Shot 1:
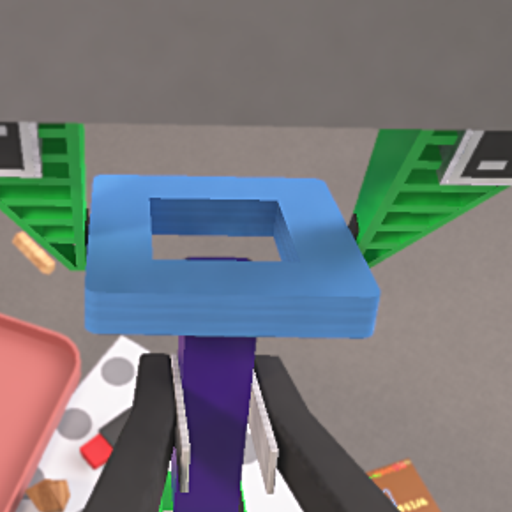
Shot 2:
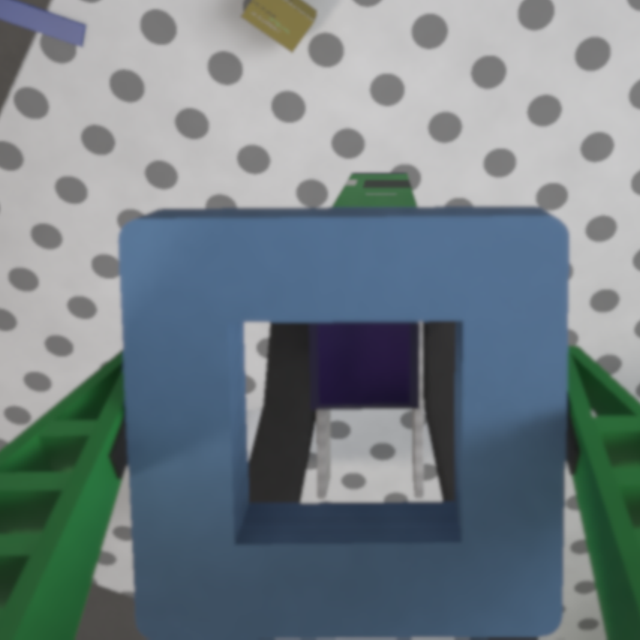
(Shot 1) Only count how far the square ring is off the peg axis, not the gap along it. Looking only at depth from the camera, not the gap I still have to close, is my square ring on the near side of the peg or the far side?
It's on the near side.

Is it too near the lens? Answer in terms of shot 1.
Yes

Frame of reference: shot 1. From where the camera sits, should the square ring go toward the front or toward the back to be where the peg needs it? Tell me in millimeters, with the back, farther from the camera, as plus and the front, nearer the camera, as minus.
+4.4 mm

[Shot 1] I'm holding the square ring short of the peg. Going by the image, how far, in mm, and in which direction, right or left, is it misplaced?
1.0 mm, left
